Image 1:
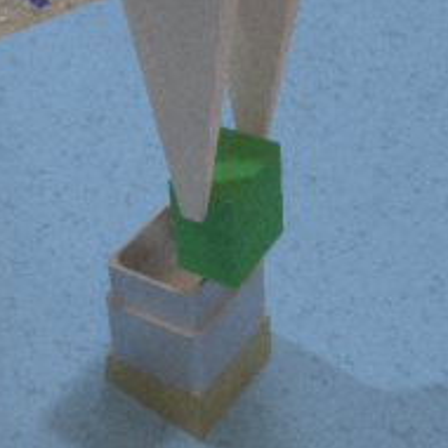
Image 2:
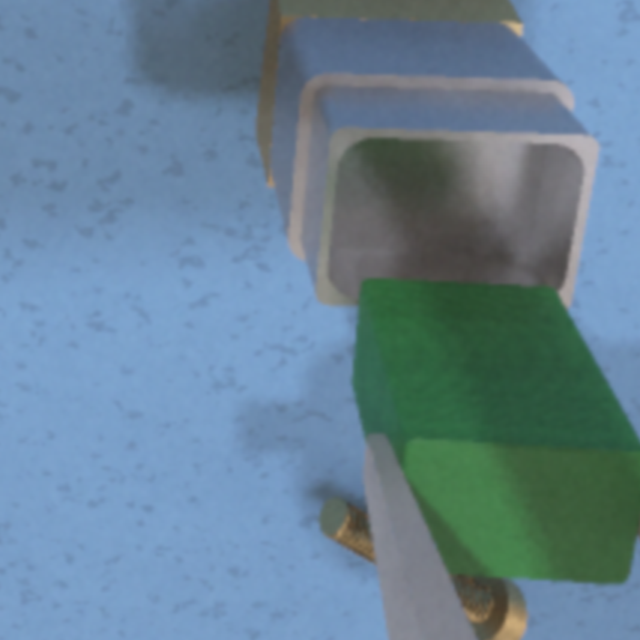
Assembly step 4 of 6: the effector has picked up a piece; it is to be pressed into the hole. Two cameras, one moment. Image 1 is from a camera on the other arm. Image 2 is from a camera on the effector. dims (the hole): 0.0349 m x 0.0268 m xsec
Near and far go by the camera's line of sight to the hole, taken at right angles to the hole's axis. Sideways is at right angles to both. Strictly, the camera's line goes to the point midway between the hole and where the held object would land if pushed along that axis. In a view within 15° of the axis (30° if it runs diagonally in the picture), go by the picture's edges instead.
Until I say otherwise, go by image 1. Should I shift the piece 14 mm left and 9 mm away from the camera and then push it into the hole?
Yes. It's already straight, so go ahead.
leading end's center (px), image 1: [230, 248]
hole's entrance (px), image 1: [182, 243]
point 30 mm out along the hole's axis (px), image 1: [176, 162]
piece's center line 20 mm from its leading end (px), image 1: [226, 195]
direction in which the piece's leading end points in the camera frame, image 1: [0.20, 0.76, 0.62]
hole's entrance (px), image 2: [453, 223]
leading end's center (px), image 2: [451, 338]
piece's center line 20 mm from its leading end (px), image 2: [490, 440]
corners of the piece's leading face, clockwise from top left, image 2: [360, 275], [558, 285], [541, 399], [350, 388]
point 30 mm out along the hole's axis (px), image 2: [527, 363]
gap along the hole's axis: 4 mm
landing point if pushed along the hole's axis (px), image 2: [443, 318]
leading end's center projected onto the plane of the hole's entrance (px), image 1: [231, 260]
